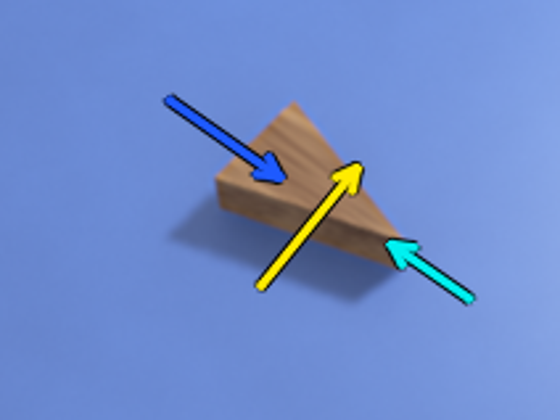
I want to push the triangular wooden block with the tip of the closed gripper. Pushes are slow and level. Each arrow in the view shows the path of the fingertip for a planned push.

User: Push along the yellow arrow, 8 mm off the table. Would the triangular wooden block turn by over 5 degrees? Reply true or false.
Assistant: true
